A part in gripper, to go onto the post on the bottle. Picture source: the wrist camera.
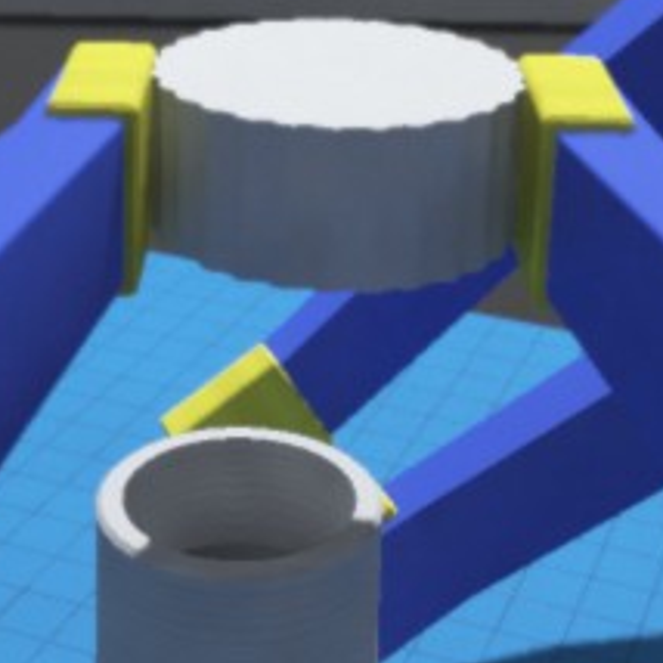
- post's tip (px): (239, 495)
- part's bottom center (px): (333, 218)
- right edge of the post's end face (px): (377, 498)
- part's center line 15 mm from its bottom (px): (338, 80)
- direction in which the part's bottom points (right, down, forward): [-0.03, 0.96, 0.29]
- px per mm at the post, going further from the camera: 4.8
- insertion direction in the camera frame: [-0.03, 0.96, 0.29]
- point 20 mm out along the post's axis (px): (242, 330)
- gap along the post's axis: 34.1 mm
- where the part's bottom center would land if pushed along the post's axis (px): (323, 508)

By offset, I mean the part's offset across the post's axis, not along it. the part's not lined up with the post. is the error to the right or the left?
to the right

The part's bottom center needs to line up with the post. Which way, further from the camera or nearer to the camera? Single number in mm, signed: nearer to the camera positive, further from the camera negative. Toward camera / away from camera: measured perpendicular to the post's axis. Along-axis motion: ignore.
-2.4
